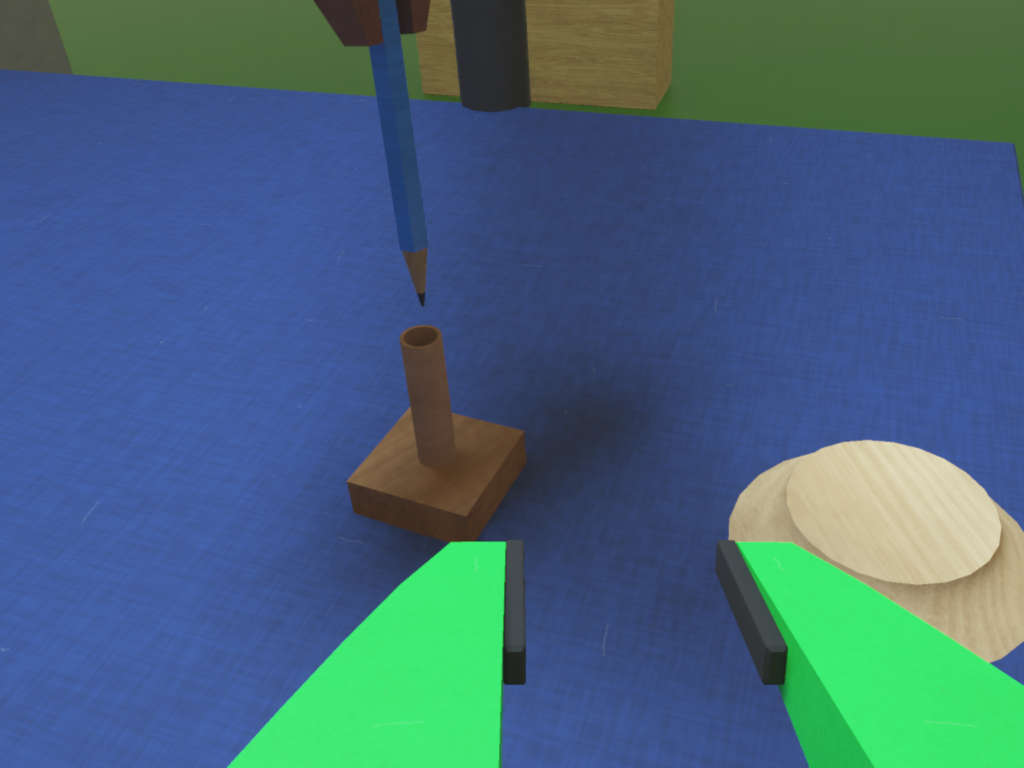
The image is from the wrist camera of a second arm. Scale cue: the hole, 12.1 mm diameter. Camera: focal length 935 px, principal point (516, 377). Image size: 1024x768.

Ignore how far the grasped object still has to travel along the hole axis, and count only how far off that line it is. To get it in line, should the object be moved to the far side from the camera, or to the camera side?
To the camera side, 5 mm.
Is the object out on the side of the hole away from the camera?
Yes
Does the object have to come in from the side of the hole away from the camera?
Yes
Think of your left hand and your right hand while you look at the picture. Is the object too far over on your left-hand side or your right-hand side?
It's too far over on the right-hand side.
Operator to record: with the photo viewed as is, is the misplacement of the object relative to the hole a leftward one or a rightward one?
Rightward
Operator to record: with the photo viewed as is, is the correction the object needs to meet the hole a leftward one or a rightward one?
Leftward
